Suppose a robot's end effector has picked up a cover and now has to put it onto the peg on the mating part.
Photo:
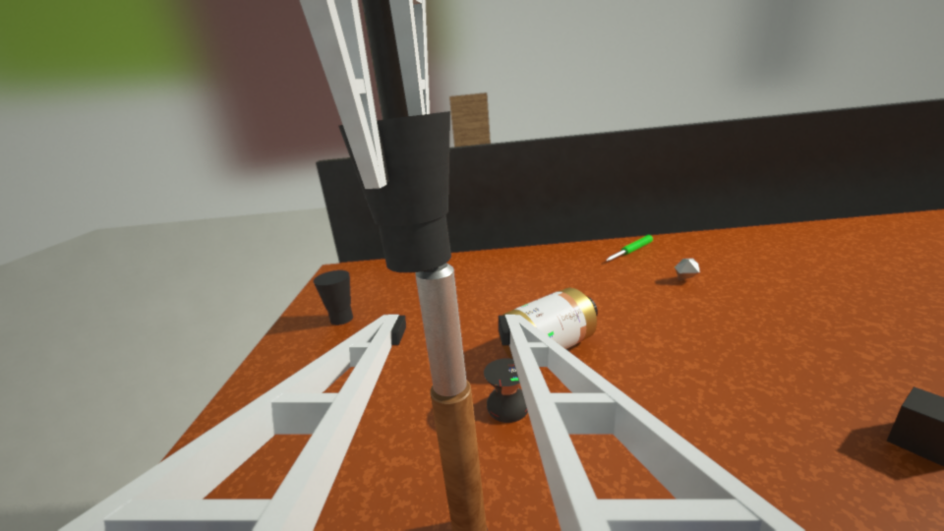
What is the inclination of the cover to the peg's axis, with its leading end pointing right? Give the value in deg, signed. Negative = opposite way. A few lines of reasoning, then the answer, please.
Leading end at (419, 260)
50 mm back along its center line: (395, 119)
If it were straight, that would be at (397, 119)
The difference has a component of 2.6 px left
At about 3.07 px/mm, that's 2.6 / 3.07 = 0.8 mm
Its upper end leans asin(0.8 / 50) = 1° that way, so its leading end points right
Answer: 1
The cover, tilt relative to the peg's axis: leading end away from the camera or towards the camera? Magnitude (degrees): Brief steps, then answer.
If it were straight, the cover would be seen about 68° from end-on
It's seen about 71° from end-on
Its upper end leans 71 - 68 = 3° away from the camera, so its leading end points towards the camera
Answer: 3 degrees towards
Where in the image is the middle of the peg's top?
(433, 266)
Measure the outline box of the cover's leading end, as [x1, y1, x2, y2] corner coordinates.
[386, 249, 451, 273]
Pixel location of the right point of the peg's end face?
(447, 264)
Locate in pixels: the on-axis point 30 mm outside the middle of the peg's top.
(423, 187)
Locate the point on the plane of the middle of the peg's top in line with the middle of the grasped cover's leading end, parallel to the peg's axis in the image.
(420, 267)
